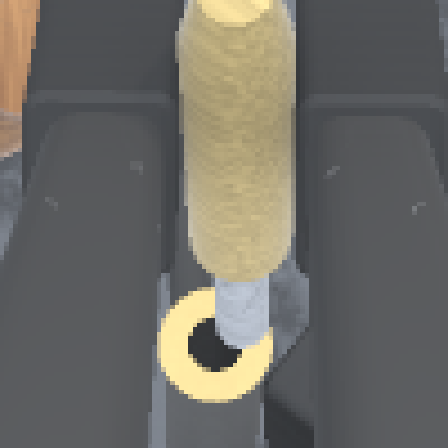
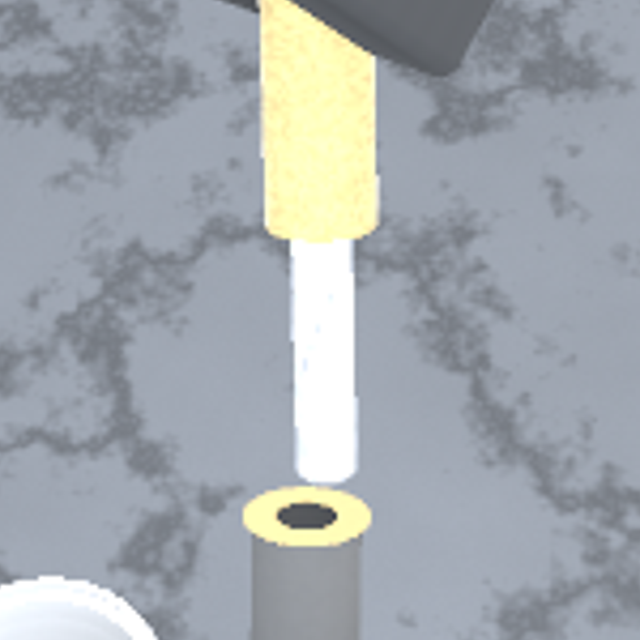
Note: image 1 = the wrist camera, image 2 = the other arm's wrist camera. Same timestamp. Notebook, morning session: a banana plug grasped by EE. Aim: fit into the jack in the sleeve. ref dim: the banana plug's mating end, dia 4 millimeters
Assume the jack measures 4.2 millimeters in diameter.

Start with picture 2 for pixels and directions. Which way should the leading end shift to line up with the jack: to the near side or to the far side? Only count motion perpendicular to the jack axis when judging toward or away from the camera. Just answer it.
far side
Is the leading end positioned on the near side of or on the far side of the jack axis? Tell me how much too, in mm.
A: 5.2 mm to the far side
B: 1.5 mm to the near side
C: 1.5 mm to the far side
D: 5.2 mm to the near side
B
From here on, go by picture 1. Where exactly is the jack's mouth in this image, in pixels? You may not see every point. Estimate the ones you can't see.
[215, 344]
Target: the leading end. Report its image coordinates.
[242, 324]
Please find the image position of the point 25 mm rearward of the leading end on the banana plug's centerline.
[239, 191]
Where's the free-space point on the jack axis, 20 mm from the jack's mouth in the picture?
[218, 236]
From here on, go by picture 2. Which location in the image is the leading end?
[326, 476]
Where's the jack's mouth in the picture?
[306, 516]
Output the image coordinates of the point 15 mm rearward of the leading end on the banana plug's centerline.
[322, 266]
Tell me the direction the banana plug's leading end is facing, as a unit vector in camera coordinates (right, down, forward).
[0.01, 0.95, 0.30]
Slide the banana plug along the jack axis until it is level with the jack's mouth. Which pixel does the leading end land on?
[325, 527]
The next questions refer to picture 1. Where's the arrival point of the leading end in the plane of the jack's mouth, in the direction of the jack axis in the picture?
[241, 343]
